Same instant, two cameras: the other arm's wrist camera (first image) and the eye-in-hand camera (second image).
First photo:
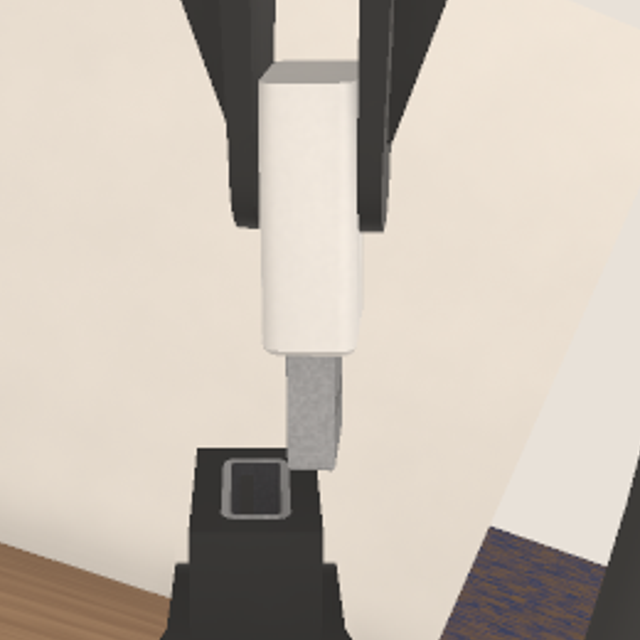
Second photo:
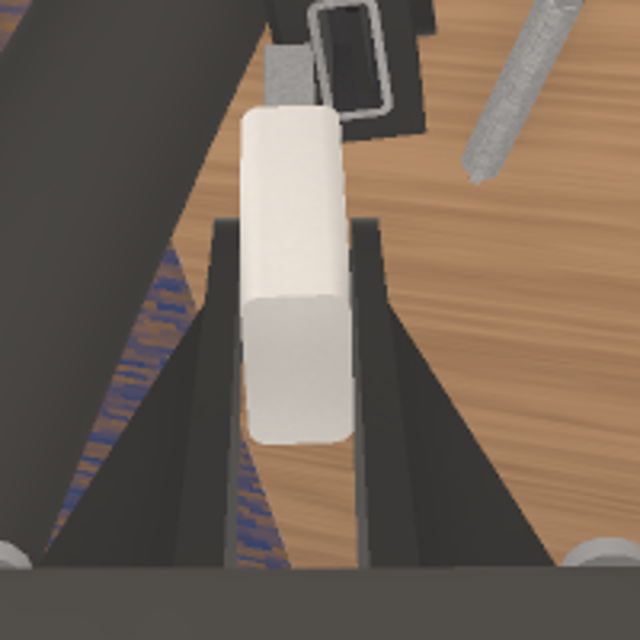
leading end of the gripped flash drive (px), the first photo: [315, 446]
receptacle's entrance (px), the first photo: [256, 487]
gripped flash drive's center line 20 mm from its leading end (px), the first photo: [314, 248]
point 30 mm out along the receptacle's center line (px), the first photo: [256, 188]
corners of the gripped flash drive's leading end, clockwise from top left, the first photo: [298, 423], [342, 424], [334, 472], [287, 470]
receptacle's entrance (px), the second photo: [350, 59]
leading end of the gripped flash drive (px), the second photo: [290, 95]
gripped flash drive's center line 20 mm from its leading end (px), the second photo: [294, 234]
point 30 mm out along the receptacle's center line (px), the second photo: [359, 270]
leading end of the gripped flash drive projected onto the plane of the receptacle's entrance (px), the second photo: [290, 68]
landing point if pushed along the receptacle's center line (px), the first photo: [315, 486]

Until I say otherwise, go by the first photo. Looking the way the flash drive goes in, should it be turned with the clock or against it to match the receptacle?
Against it

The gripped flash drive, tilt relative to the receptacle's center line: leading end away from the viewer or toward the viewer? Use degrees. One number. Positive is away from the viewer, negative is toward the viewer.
0

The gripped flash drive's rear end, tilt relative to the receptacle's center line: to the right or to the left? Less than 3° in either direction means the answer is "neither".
neither

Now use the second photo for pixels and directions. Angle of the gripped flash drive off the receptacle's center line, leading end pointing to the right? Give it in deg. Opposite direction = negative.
-1
